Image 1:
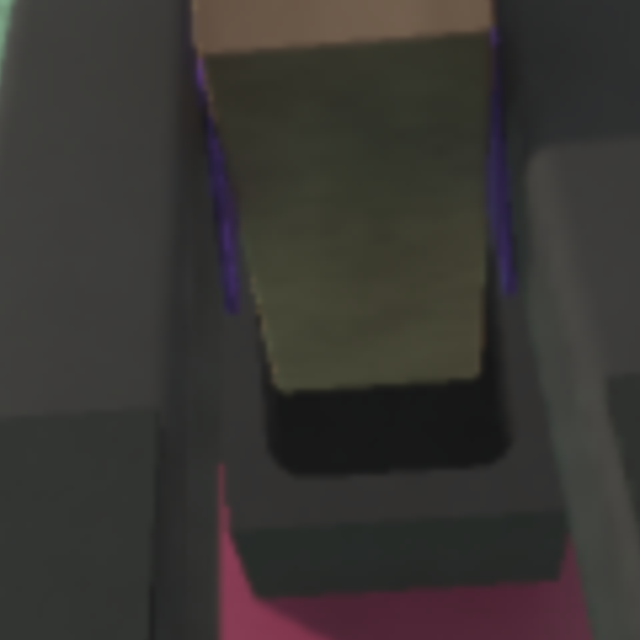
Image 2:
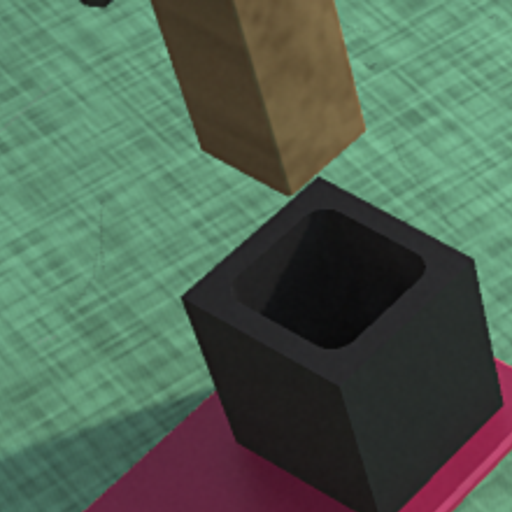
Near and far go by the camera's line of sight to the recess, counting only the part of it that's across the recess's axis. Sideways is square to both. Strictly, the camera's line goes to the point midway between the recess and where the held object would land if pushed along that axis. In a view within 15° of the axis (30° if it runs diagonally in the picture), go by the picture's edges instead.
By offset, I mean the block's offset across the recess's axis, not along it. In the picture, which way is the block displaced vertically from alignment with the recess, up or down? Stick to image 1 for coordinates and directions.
Down
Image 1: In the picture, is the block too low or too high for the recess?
It's too low in the picture.
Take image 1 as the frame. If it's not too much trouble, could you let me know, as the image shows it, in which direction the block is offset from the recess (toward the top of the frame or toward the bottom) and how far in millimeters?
Toward the bottom of the frame, 2 mm
